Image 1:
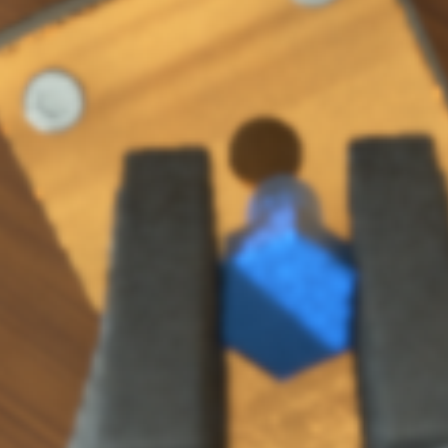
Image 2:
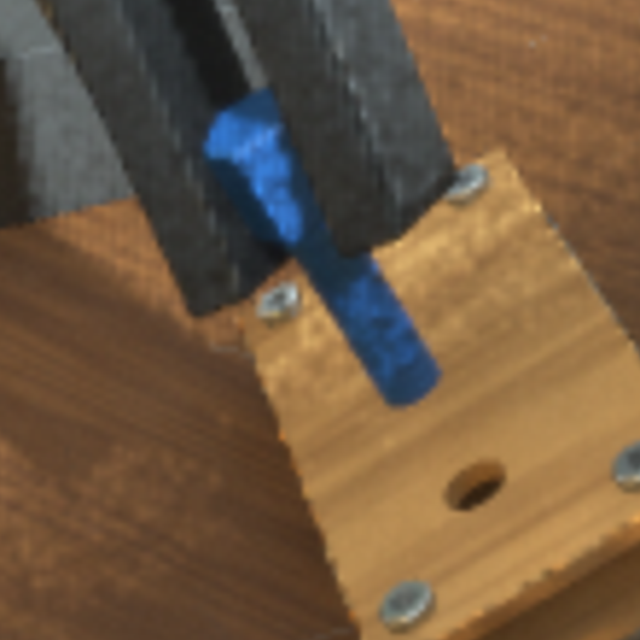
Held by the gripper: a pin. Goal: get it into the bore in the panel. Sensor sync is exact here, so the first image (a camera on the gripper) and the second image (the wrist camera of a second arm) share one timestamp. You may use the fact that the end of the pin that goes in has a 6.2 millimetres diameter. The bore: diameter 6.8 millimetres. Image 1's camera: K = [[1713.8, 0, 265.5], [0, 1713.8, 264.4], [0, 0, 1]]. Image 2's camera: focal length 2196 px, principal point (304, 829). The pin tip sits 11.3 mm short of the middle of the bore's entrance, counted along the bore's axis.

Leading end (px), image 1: (284, 212)
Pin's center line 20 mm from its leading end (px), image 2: (311, 220)
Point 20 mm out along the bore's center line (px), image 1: (265, 199)
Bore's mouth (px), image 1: (265, 154)
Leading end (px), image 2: (412, 385)
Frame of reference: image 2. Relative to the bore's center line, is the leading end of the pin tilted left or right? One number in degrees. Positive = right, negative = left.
0
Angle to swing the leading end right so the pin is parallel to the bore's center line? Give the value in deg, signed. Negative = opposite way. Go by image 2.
0
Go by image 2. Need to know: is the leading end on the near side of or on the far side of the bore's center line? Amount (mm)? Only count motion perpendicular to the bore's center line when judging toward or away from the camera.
3.2 mm to the far side
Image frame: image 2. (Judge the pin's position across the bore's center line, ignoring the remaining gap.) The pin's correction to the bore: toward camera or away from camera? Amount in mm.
Toward camera, 3.2 mm.
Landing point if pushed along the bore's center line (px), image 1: (283, 185)
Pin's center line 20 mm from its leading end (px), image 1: (285, 269)
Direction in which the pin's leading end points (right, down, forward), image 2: [0.48, 0.60, 0.64]
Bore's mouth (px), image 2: (474, 485)
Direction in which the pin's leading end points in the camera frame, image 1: [0.01, -0.23, 0.97]
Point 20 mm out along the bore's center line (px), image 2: (379, 330)
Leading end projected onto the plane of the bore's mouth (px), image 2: (464, 469)
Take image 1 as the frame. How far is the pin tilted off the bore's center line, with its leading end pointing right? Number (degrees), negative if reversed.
0
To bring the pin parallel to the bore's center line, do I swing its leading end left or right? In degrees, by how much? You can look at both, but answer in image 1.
0°
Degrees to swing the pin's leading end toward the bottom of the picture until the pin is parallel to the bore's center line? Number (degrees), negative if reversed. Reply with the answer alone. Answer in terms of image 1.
0
